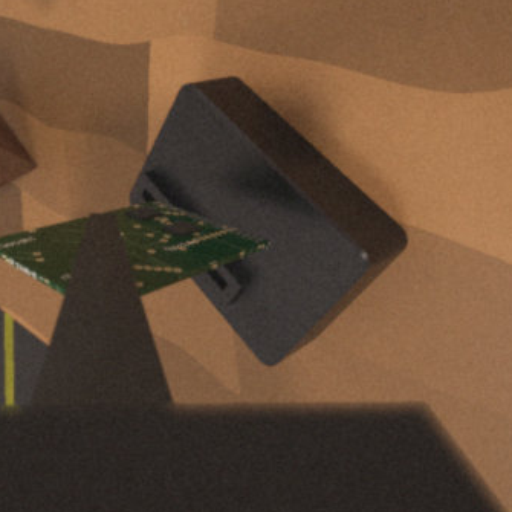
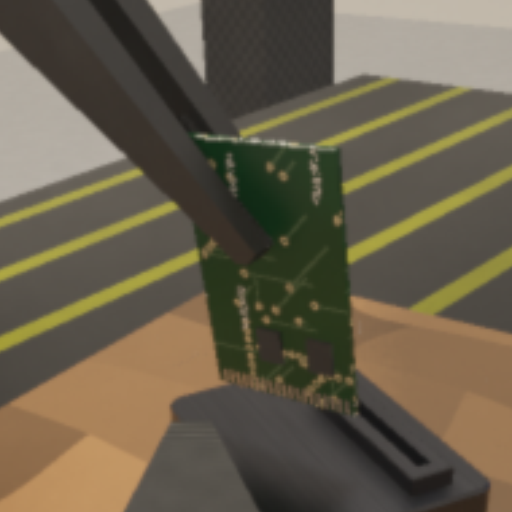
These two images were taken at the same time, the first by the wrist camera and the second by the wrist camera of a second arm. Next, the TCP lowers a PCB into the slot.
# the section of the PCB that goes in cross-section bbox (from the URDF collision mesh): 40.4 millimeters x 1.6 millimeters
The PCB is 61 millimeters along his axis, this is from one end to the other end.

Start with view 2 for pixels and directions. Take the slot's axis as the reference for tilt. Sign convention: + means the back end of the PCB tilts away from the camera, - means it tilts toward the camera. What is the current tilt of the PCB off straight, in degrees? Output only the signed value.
-3

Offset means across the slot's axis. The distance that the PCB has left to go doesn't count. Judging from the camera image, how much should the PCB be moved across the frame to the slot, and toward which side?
22.4 mm toward the right

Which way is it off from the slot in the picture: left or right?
Left

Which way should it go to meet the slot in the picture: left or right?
Right

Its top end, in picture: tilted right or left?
left

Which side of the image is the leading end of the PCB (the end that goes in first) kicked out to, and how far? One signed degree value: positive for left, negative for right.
-5°

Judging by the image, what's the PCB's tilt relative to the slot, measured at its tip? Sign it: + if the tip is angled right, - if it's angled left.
5°

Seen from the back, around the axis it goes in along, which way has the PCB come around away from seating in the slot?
Counterclockwise

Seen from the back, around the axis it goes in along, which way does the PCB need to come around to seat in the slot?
Clockwise

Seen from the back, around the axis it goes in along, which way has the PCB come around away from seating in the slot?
Counterclockwise
